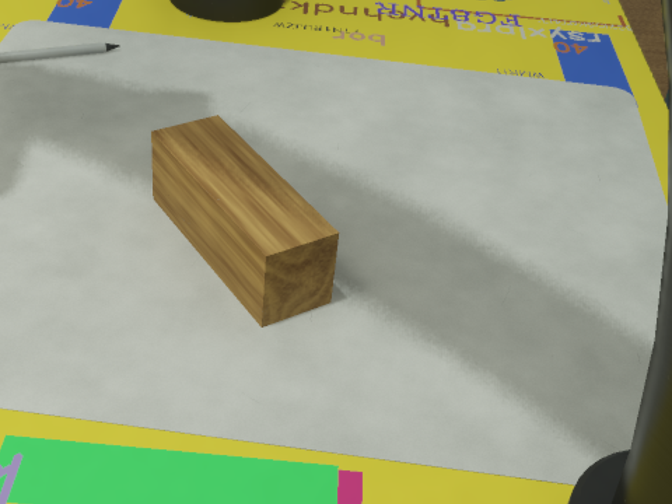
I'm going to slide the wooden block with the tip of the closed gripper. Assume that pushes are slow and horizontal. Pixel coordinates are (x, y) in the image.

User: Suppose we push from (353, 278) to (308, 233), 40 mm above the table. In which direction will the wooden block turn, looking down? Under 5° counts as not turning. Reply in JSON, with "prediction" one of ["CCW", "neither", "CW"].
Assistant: {"prediction": "neither"}
